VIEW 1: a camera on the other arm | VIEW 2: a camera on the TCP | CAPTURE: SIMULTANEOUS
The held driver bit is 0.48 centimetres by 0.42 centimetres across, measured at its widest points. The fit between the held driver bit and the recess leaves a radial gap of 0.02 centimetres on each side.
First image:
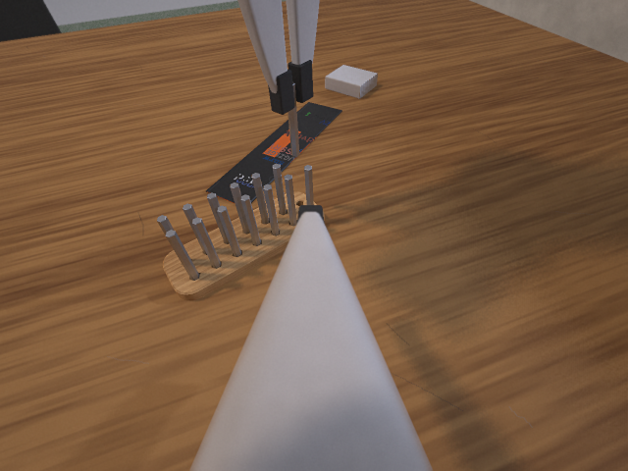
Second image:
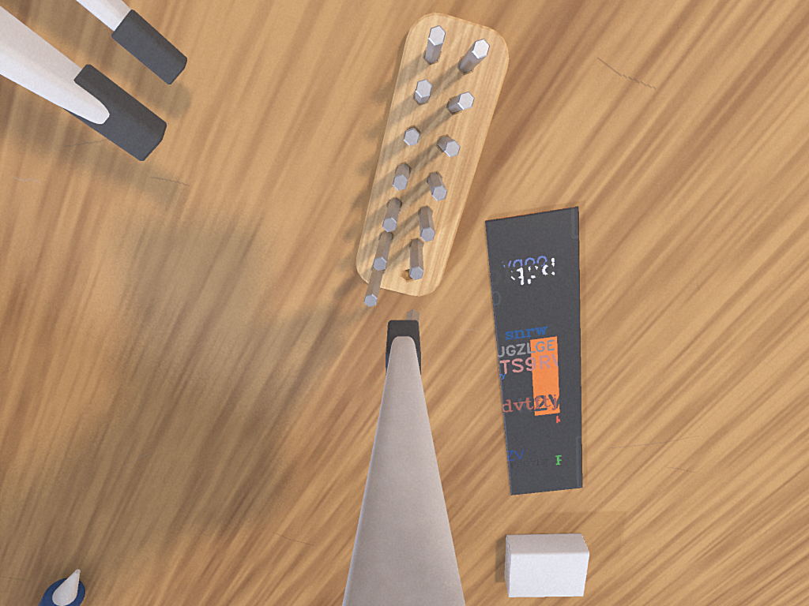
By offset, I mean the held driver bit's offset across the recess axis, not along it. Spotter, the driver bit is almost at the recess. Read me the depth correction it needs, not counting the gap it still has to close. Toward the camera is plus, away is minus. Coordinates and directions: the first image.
+3.4 mm
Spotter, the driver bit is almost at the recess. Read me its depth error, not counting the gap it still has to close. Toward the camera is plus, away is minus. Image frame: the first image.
-3.4 mm
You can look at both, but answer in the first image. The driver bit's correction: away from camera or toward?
Toward the camera.
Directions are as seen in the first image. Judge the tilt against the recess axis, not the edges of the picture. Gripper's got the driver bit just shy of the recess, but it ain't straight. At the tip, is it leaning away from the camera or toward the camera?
Away
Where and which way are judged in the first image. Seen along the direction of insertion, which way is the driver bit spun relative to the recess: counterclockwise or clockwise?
It's spun counterclockwise.
